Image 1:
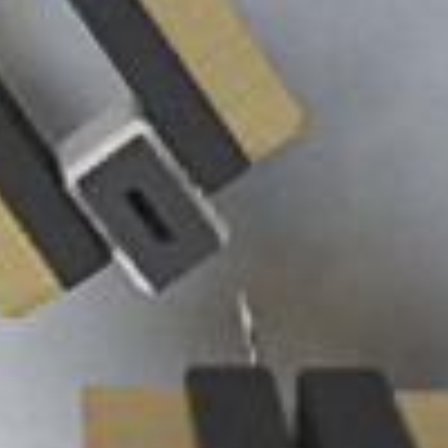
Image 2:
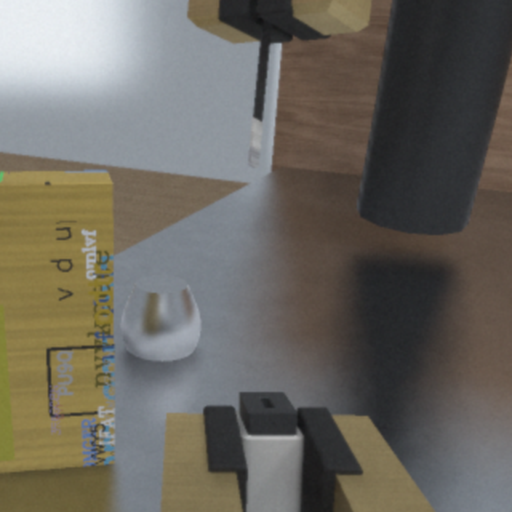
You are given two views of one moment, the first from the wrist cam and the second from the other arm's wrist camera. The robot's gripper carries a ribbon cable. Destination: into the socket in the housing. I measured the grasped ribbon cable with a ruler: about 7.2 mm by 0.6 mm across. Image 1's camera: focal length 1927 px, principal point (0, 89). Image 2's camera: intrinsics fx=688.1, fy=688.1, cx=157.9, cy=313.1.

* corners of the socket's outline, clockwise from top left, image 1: (124, 196), (137, 186), (176, 239), (164, 247)

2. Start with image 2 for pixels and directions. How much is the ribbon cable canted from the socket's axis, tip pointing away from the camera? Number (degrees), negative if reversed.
-1.5
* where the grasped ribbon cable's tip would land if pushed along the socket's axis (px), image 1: (184, 207)
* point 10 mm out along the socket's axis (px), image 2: (268, 360)
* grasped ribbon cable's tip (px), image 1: (247, 326)
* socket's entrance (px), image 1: (150, 217)

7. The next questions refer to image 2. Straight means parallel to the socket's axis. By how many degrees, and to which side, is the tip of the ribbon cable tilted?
4.2° to the left

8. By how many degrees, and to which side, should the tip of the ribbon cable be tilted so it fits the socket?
4.2° to the right
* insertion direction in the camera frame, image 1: [-0.02, -0.16, 0.99]
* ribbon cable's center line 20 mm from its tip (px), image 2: (262, 73)
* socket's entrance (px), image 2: (267, 402)
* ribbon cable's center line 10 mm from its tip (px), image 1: (258, 361)
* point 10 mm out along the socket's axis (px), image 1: (158, 236)
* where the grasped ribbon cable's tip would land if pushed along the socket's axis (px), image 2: (247, 400)

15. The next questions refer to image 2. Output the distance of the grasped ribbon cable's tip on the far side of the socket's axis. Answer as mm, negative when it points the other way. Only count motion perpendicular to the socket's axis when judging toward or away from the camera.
0.9

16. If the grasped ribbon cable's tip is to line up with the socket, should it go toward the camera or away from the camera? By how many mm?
0.9 mm toward
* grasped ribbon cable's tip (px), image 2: (253, 166)

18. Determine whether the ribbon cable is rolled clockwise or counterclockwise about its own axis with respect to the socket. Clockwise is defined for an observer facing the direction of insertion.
clockwise

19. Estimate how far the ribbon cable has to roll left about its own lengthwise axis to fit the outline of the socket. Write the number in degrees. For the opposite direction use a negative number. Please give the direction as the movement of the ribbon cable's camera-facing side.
-22.5

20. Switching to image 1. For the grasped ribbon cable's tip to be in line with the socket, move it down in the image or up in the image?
down

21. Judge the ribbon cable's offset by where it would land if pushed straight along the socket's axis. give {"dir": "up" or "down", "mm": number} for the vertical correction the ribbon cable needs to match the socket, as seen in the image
{"dir": "down", "mm": 1.3}
